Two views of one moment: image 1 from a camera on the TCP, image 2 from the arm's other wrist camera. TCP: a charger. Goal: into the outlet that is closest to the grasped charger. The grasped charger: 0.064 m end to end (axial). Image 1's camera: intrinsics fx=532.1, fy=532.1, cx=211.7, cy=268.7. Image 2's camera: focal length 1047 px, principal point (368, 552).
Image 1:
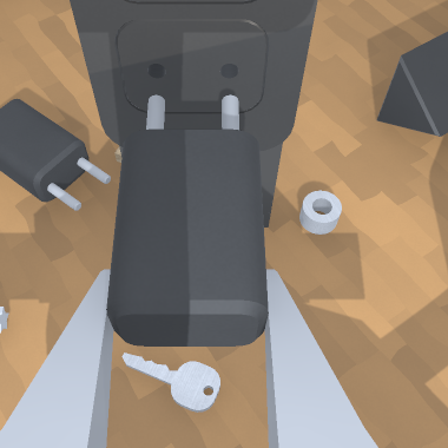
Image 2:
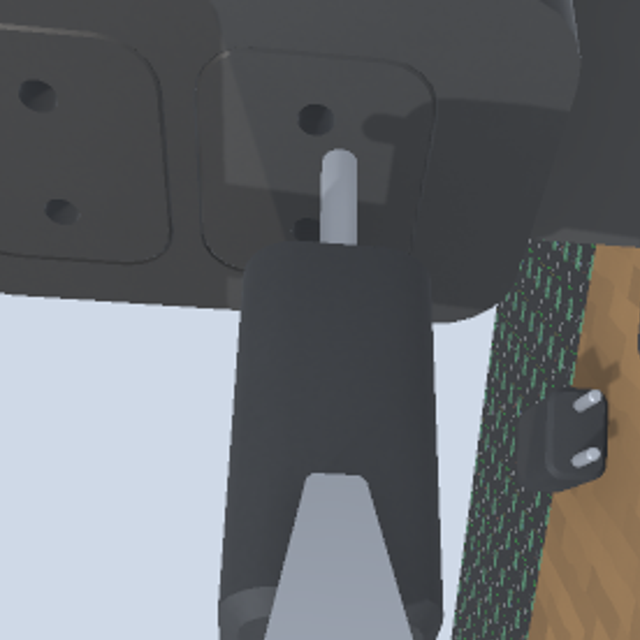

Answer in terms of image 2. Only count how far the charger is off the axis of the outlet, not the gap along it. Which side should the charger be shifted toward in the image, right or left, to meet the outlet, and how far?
Left, 3.1 mm
